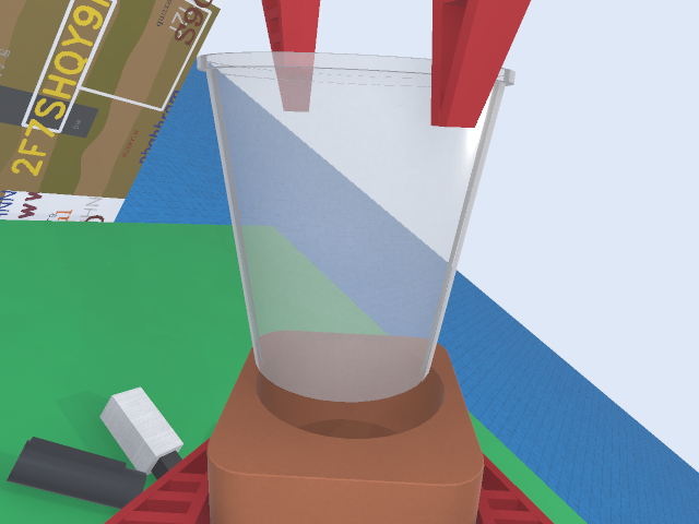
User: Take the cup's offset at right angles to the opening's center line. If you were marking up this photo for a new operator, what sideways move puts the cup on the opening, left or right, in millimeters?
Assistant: Right, 2.0 mm

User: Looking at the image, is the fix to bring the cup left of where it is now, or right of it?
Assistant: The fix is to bring it right.

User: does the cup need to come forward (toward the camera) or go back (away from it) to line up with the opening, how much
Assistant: forward, 4.0 mm
